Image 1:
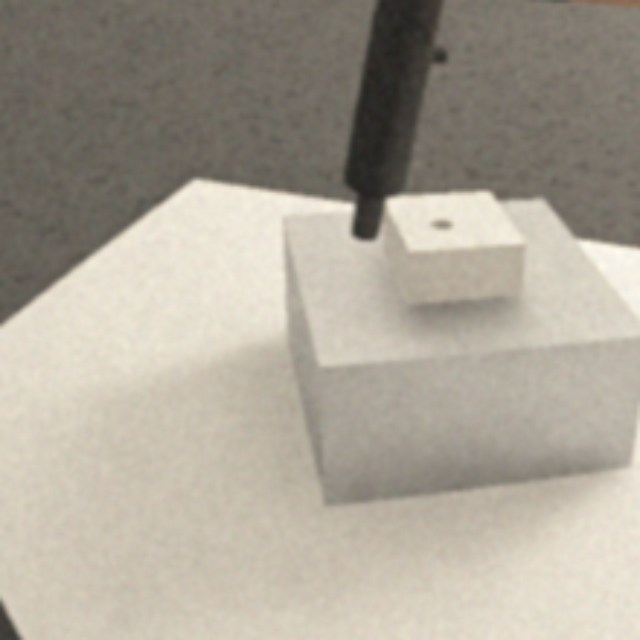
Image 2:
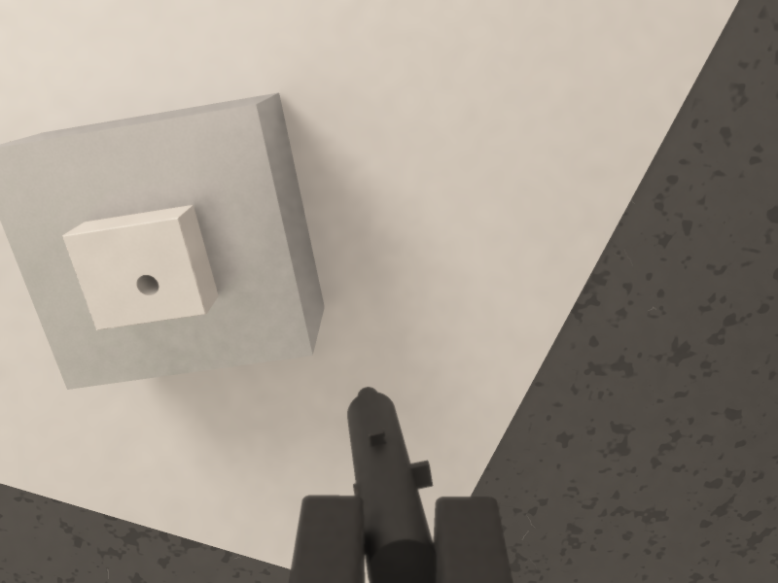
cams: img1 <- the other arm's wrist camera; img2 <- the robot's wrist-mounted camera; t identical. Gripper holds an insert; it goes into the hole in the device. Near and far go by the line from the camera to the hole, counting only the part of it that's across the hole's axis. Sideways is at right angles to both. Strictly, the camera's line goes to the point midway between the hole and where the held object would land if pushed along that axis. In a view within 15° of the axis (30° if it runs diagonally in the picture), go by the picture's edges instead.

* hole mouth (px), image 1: [441, 224]
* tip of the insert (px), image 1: [364, 234]
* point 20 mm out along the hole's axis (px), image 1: [444, 155]
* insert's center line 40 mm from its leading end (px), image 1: [400, 48]
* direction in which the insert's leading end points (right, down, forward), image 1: [-0.23, 0.84, 0.48]
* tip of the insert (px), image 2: [367, 396]
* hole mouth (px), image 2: [147, 285]
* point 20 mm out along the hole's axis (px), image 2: [122, 311]
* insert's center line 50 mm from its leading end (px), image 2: [387, 493]
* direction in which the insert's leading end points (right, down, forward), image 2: [-0.10, -0.23, 0.97]
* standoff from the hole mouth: 28.6 mm
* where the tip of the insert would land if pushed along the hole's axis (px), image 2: [370, 349]
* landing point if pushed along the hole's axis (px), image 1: [364, 357]
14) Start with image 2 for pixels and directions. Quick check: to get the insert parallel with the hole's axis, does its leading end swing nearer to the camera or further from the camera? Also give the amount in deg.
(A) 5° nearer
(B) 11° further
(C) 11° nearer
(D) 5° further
C
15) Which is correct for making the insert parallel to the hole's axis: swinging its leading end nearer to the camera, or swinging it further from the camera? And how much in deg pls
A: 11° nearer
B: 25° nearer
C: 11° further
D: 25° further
A
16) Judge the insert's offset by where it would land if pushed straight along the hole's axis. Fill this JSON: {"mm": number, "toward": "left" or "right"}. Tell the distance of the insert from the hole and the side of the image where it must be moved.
{"mm": 70.5, "toward": "left"}
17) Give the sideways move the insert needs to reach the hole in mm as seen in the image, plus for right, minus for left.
-70.5 mm
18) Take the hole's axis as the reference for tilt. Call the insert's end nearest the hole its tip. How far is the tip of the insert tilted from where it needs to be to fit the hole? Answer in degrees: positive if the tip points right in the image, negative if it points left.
-2°
